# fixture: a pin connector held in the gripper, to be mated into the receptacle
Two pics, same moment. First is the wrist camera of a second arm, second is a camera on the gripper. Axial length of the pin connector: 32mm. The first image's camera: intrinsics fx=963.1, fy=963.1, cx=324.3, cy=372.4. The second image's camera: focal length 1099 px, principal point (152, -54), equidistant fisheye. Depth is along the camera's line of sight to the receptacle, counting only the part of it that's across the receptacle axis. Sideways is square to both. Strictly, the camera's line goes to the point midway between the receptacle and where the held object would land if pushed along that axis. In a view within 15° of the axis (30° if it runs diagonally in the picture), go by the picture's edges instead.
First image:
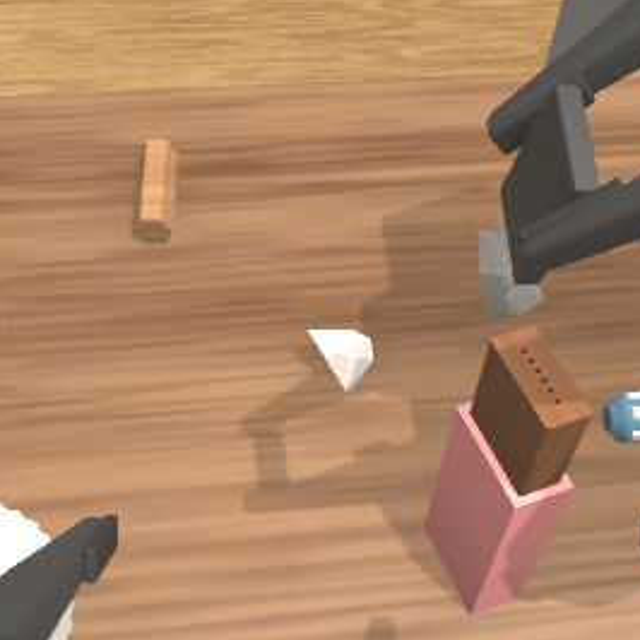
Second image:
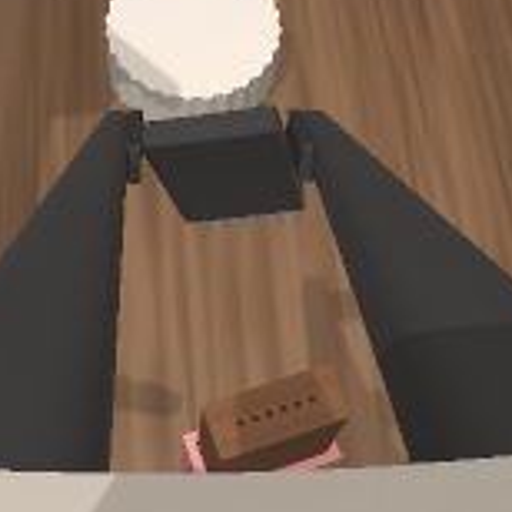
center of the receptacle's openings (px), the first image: (540, 375)
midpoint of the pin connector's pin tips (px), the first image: (503, 261)
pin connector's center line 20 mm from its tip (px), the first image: (546, 189)
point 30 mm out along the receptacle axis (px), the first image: (580, 269)
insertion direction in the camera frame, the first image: [-0.04, 0.60, 0.80]
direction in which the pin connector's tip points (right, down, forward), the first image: [-0.12, 0.38, 0.92]
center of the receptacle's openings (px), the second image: (276, 411)
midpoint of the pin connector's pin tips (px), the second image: (254, 225)
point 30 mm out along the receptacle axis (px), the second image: (297, 354)
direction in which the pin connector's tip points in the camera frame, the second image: [0.25, 0.57, 0.78]
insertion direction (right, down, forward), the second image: [0.00, 0.64, 0.77]
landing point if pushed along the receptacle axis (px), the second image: (236, 321)
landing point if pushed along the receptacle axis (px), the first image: (462, 405)
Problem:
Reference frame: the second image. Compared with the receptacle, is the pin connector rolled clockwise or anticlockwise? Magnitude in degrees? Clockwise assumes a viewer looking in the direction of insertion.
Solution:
clockwise, 18°
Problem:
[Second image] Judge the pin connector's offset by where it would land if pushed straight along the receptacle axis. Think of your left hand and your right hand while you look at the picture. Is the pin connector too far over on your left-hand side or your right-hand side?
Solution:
It's too far over on the left-hand side.
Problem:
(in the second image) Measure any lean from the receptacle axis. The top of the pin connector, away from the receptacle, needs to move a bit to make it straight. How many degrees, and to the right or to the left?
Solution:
13° to the right
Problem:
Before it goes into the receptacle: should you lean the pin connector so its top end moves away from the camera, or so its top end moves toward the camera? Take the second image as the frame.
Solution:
away
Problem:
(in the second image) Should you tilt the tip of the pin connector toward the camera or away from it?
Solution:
toward
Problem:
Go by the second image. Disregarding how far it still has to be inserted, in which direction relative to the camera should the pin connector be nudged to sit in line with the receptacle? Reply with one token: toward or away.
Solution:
toward
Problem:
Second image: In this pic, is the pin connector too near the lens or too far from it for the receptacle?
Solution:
Too far
